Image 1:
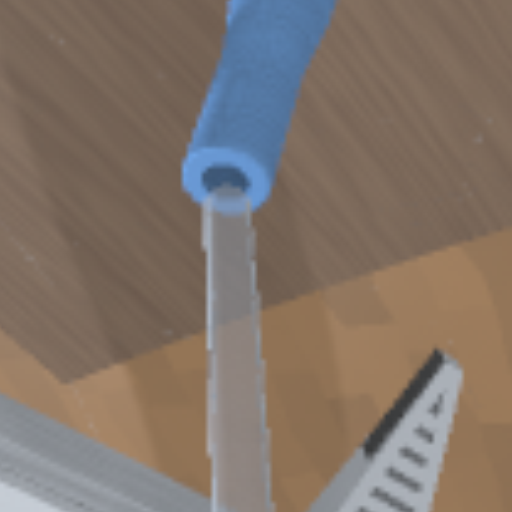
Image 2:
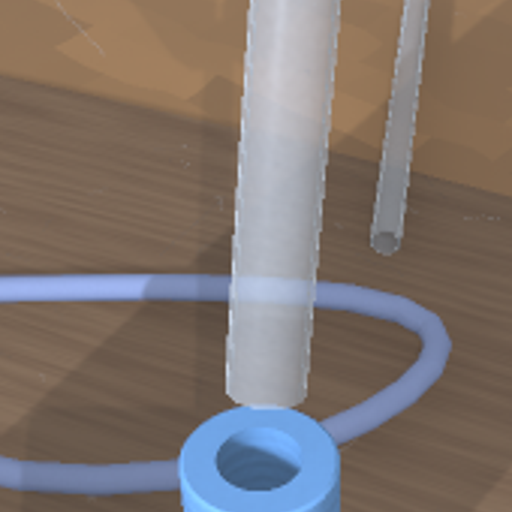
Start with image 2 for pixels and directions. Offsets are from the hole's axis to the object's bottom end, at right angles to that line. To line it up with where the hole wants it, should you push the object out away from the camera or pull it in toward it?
Pull in

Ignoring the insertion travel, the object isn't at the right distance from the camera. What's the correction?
Bring it closer to the camera.

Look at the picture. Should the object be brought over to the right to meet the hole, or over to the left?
left

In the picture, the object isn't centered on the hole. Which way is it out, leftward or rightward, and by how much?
Rightward, 0.8 mm

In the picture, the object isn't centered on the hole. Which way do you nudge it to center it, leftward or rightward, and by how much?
Leftward, 0.8 mm

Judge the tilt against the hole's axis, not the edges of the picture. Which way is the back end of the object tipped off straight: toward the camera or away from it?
The back end is tipped away from the camera.

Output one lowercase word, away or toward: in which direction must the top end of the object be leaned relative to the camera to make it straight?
toward

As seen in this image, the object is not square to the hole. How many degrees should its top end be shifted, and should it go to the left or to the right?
5.6 degrees, to the left

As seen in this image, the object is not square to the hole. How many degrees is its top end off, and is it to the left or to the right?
5.6 degrees, to the right

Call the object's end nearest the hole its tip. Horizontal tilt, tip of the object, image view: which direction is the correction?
Right
